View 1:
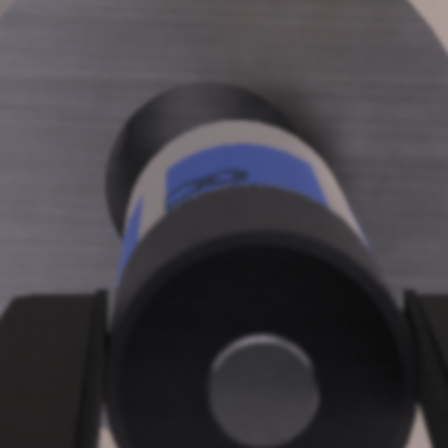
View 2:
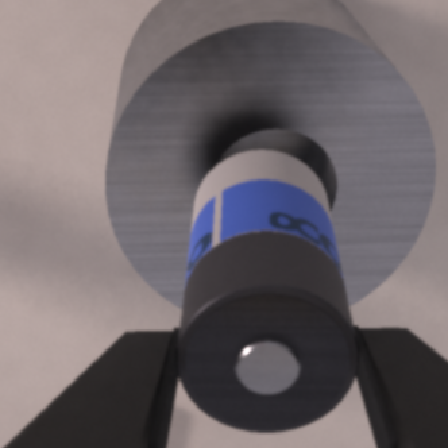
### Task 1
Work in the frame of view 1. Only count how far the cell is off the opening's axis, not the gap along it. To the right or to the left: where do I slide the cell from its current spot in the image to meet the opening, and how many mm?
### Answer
To the left, 4.0 mm
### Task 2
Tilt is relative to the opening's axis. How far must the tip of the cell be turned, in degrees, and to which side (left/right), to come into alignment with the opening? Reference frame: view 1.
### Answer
4 degrees, right
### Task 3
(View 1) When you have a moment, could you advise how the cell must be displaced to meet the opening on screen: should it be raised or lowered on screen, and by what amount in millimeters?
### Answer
Raised, 1.9 mm
